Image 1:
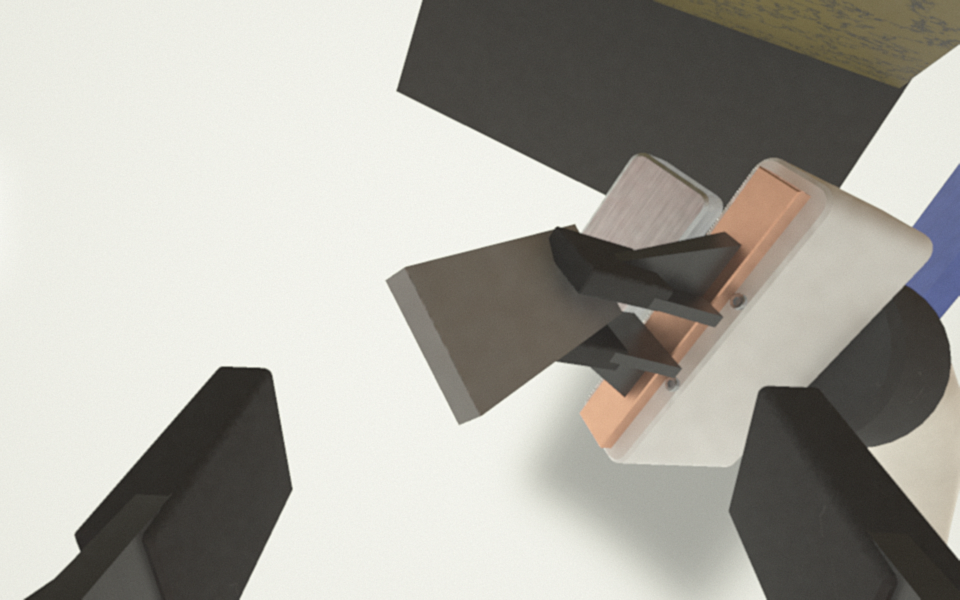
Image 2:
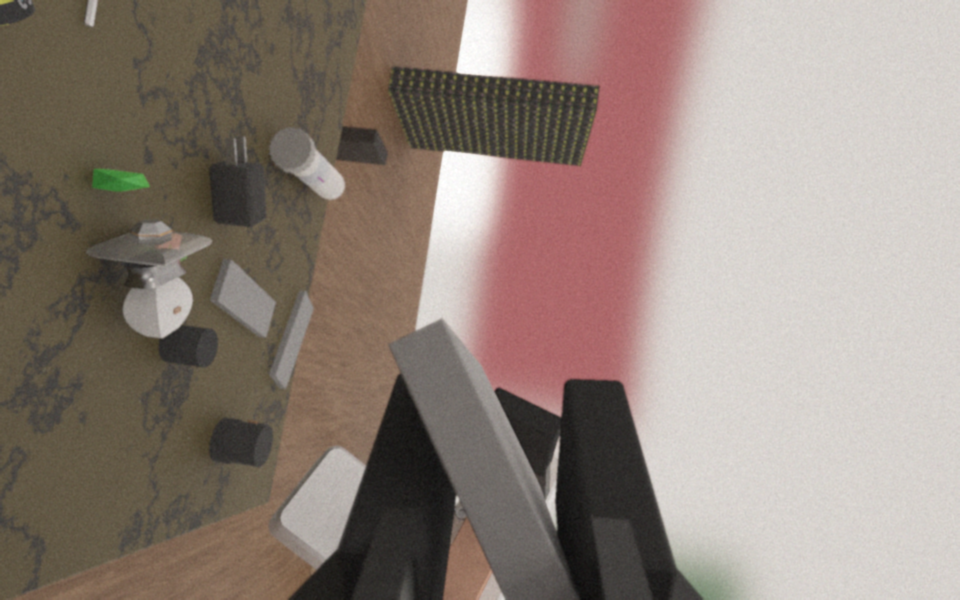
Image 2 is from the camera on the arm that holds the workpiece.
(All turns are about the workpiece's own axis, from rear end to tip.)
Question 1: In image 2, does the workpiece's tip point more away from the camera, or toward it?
away

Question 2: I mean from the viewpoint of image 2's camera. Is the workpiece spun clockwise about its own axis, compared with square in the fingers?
no

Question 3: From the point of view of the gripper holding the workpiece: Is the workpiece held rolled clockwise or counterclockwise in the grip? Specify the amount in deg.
counterclockwise, 28 degrees

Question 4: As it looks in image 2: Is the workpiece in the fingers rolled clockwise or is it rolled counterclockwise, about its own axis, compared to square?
counterclockwise

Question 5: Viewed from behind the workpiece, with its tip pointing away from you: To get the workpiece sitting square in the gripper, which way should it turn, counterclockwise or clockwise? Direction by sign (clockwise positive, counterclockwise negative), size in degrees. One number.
28

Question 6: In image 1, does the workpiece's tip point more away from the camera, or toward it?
toward
